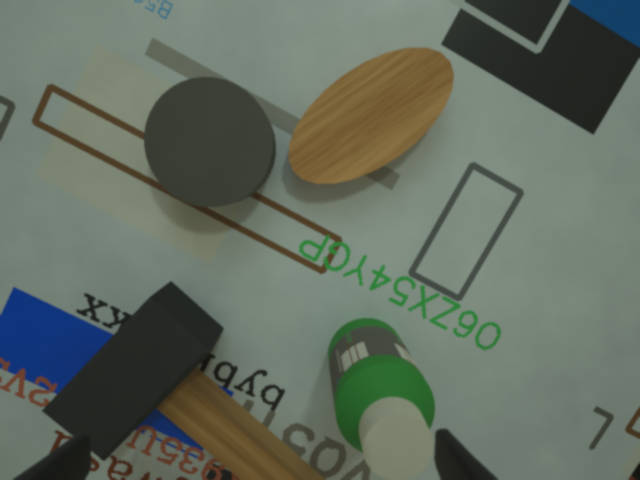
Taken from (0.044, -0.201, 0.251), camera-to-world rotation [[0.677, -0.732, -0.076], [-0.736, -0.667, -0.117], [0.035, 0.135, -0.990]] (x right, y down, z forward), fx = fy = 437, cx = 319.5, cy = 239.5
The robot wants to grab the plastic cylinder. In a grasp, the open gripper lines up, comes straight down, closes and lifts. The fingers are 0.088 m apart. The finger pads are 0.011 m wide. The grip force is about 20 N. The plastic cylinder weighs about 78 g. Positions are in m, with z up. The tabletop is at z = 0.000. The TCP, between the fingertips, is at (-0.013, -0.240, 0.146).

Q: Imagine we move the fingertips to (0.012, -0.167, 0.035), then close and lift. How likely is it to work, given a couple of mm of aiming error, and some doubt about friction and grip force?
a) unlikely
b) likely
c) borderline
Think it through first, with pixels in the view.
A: Open fingertips: (114, 180) and (297, 181)
Their height above the table: 0.035 m
Way in: clear.
Between the pads: nothing. They close 0.008 m short of it.
Answer: a
